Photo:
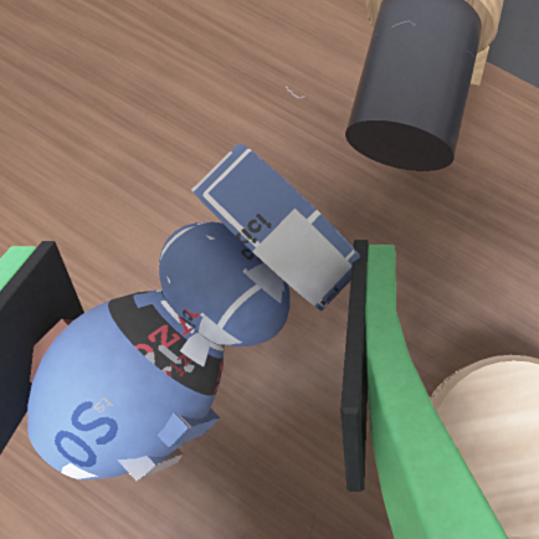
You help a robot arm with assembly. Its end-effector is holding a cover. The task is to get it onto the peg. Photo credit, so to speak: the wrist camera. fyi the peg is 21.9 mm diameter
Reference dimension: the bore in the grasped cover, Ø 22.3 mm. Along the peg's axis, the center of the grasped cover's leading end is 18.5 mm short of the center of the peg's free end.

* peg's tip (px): [399, 147]
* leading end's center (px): [303, 205]
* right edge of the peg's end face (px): [452, 162]
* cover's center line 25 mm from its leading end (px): [200, 310]
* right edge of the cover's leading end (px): [365, 264]
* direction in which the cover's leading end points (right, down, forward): [0.68, -0.72, 0.12]
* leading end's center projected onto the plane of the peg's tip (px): [329, 111]
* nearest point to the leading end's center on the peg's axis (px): [377, 236]
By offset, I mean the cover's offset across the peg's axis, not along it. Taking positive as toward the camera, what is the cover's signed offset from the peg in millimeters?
+7.6 mm
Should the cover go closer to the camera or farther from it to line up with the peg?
Farther
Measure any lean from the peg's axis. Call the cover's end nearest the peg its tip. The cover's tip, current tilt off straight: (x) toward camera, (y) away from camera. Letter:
x
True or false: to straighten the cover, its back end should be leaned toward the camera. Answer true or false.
true
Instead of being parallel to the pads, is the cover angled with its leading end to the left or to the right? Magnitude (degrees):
43° right
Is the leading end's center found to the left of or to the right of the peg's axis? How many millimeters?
14.4 mm left
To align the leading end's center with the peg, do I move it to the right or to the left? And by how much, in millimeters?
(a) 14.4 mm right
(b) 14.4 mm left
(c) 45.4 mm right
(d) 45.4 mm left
a
